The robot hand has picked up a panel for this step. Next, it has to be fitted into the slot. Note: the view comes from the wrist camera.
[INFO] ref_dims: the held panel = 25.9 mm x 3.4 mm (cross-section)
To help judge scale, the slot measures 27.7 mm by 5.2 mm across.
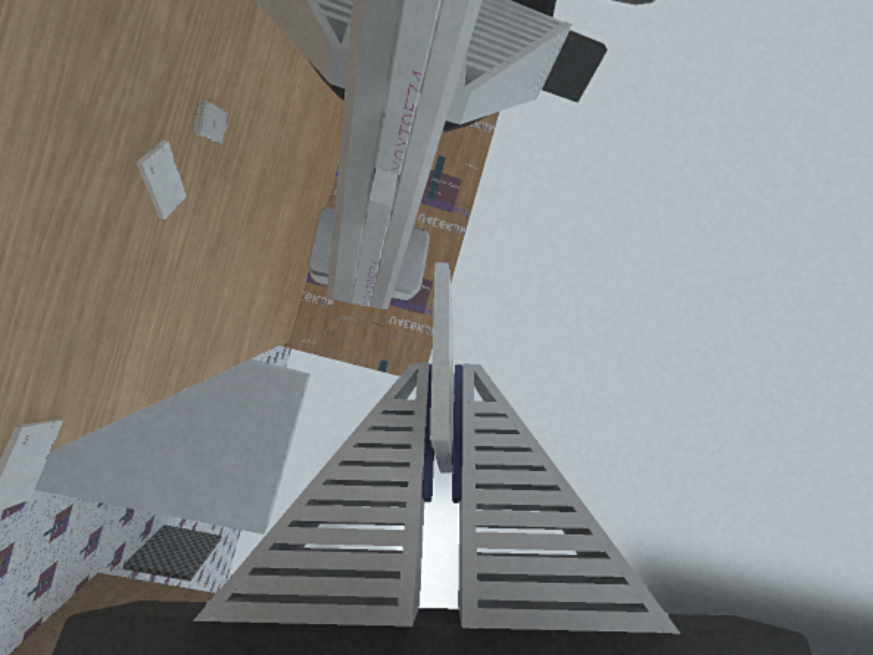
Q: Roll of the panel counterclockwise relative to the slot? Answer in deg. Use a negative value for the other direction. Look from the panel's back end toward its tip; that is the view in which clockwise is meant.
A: 20

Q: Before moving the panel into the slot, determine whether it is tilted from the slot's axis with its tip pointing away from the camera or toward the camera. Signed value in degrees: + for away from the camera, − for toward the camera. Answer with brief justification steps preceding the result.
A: Tip at (445, 293)
30 mm back along its center line: (444, 398)
If it were straight, that would be at (440, 397)
The difference has a component of 1.1 px away from the camera
At about 1.88 px/mm, that's 1.1 / 1.88 = 0.6 mm
Its back end leans asin(0.6 / 30) = 1° that way, so its tip points toward the camera
=> -1

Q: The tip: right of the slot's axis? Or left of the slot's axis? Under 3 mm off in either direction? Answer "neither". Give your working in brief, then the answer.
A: Tip at (445, 293), slot at (367, 266)
Gap along the axis ≈ 4.5 mm
Pushed straight in, it lands at (445, 281)
Its miss has a component of 79.2 px right
Scale that way ≈ 3.69 px/mm
Offset = 79.2 / 3.69 = 21.5 mm
=> right
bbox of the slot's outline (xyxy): [352, 226, 385, 298]
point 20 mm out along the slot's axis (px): (355, 328)
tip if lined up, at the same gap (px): (365, 278)
